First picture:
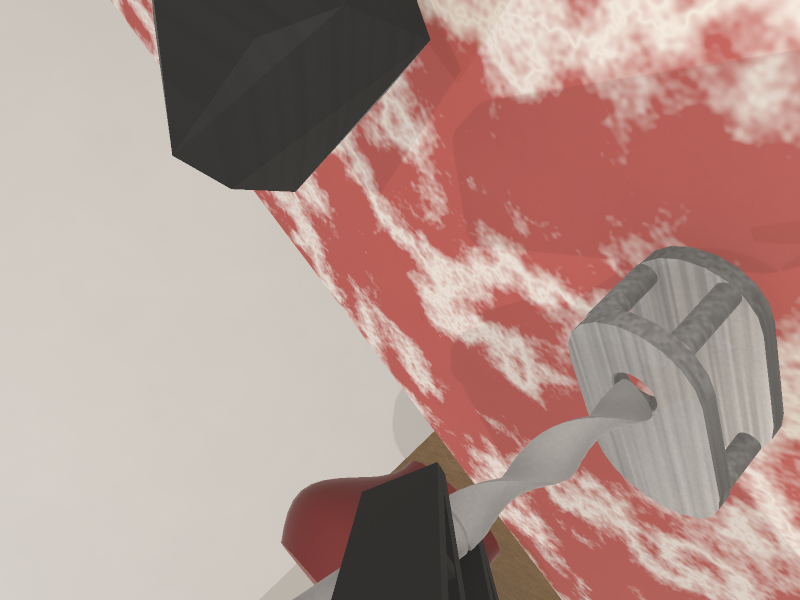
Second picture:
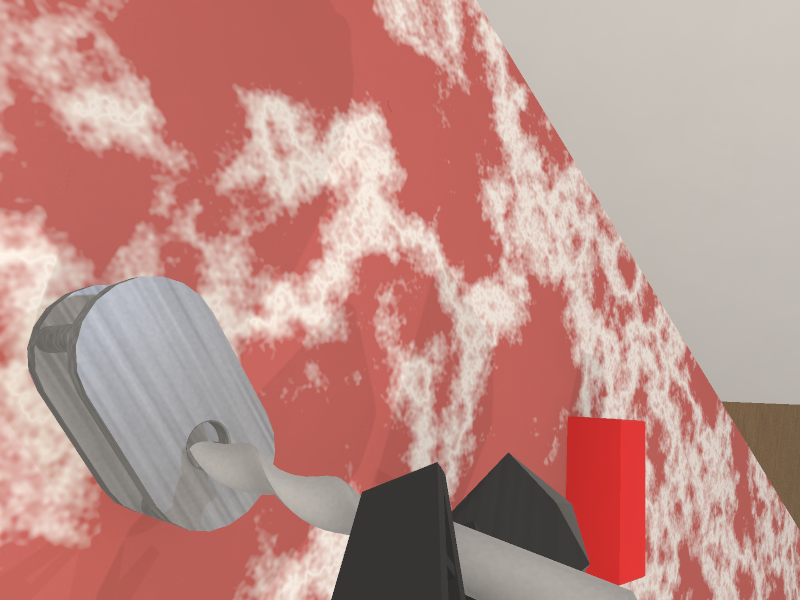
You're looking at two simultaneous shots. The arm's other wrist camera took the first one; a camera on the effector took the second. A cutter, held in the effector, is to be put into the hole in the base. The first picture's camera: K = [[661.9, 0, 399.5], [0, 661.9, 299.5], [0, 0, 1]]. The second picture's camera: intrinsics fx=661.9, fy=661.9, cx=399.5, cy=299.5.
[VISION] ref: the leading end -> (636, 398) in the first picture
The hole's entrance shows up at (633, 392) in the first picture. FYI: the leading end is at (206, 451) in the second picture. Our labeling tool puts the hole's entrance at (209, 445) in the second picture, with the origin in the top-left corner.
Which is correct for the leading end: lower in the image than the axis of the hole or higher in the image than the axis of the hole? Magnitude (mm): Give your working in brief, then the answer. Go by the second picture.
Leading end at (206, 451), hole at (209, 445)
Gap along the axis ≈ 1.0 mm
Pushed straight in, it lands at (203, 450)
Its miss has a component of 6.2 px toward the bottom of the picture
Scale that way ≈ 5.56 px/mm
Offset = 6.2 / 5.56 = 1.1 mm
=> lower, 1.1 mm

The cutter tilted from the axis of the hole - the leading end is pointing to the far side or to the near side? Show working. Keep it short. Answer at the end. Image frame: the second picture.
If it were straight, the cutter would be seen about 31° from end-on
It's seen about 44° from end-on
Its tail end leans 44 - 31 = 13° to the far side, so its leading end points to the near side
=> near side

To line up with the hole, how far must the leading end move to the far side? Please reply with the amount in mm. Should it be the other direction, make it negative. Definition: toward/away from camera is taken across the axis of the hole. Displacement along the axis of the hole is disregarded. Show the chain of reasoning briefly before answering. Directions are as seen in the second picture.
The second picture: leading end at (206, 451), hole at (209, 445)
The first picture: leading end at (636, 398), hole at (633, 392)
Let g be the gap along the axis, d the offset away from the second picture's camera, and s the offset downward in the second picture
s ≈ 1.1 mm
In the second picture it looks -0.2 mm out along the axis: 0.52 g + 0.85 d - 0.01 s = -0.2
In the first picture it looks 0.4 mm out along the axis: 0.86 g - 0.11 d - 0.49 s = 0.4
Solving: g = 1.0 mm, d = -0.8 mm
=> 0.8

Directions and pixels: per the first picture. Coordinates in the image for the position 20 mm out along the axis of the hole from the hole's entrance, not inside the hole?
(564, 468)

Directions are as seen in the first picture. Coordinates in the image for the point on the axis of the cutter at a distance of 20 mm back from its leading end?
(559, 452)

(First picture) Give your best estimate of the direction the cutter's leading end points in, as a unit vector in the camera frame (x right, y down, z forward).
[0.80, -0.38, 0.46]

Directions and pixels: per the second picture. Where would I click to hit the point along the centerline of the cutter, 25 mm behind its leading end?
(305, 492)

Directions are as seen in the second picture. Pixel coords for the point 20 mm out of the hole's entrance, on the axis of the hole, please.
(272, 456)

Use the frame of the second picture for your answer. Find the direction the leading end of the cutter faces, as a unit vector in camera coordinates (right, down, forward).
[-0.81, -0.14, 0.56]

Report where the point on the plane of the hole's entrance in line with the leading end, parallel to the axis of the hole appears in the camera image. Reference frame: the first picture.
(640, 394)

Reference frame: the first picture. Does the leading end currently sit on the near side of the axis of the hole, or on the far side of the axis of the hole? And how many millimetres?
near side, 0.9 mm

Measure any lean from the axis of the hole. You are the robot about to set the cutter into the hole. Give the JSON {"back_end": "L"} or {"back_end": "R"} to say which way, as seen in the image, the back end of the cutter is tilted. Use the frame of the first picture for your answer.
{"back_end": "L"}

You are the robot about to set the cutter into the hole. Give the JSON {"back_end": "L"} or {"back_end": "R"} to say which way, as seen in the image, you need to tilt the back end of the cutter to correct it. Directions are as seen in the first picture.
{"back_end": "R"}
